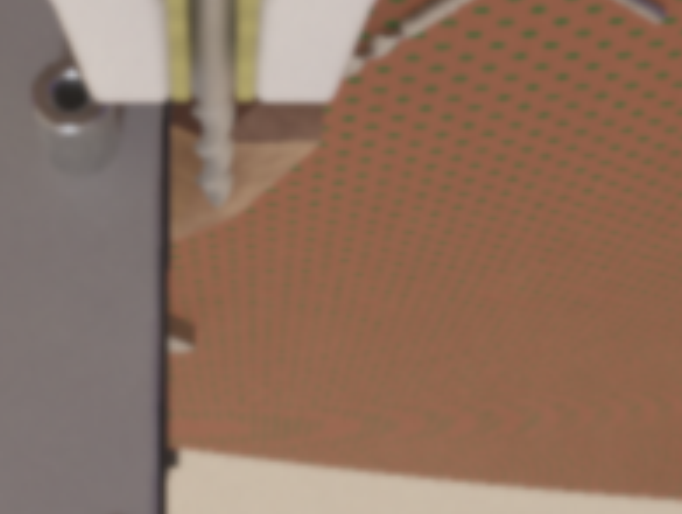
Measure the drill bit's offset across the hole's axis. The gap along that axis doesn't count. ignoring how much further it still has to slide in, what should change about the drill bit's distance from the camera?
make it farther
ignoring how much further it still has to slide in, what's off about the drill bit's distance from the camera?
it's too close
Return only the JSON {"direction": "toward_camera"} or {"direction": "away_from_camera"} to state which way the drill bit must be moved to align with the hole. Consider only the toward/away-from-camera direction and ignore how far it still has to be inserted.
{"direction": "away_from_camera"}
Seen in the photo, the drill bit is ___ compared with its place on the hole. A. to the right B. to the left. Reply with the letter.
A
